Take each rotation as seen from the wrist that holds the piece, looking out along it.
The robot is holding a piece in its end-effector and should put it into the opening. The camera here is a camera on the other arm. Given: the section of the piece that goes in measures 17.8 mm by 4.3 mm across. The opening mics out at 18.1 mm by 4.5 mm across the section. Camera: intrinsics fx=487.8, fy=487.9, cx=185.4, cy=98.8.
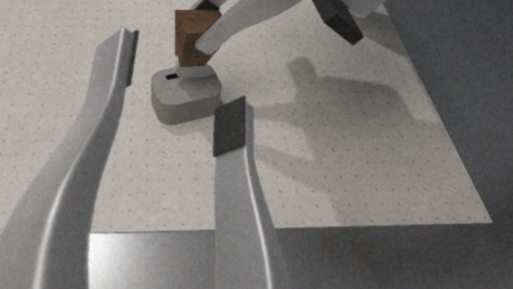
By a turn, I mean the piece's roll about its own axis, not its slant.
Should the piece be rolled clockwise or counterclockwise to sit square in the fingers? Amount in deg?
Clockwise, 10 deg
